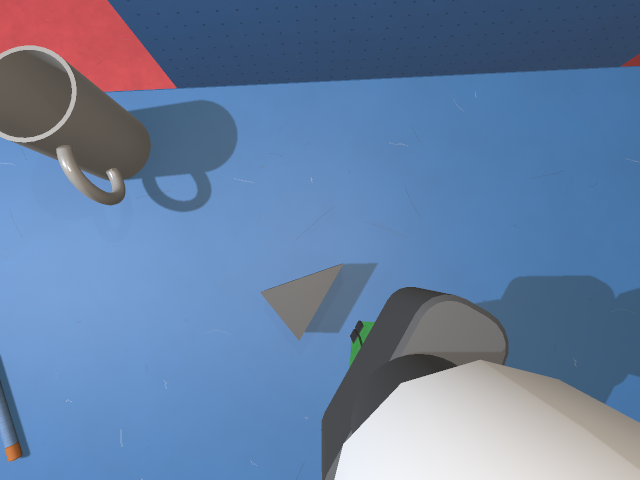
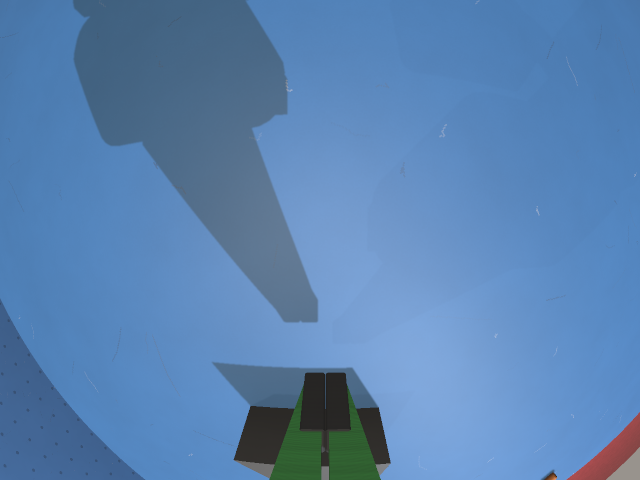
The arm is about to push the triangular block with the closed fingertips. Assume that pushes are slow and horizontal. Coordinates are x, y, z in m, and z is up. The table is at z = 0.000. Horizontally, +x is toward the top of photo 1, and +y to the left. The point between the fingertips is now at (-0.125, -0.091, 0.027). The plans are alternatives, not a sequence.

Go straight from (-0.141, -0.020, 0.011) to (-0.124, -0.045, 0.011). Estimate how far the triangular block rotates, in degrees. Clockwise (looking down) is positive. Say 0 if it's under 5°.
-26

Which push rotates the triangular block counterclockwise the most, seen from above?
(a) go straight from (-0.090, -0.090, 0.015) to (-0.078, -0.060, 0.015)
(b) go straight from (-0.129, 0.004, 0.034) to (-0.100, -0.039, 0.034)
(a)

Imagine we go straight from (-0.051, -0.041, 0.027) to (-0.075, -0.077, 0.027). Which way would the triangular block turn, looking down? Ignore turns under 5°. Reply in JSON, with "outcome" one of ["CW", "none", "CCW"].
{"outcome": "CW"}
